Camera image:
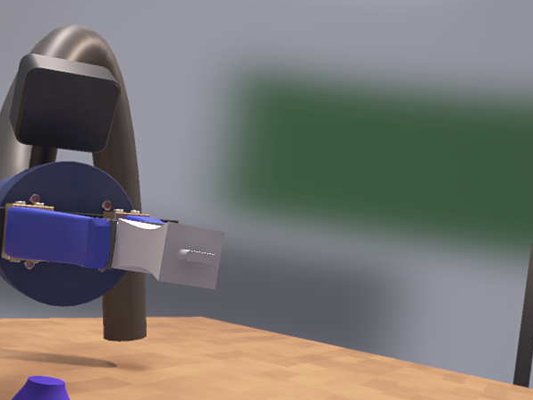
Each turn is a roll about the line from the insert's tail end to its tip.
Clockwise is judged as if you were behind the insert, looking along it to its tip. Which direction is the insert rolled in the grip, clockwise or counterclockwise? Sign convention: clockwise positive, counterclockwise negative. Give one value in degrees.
-6
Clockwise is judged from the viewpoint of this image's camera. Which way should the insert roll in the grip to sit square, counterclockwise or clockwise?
counterclockwise
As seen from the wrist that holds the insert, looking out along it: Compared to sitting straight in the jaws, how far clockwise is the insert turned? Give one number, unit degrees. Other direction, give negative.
-6
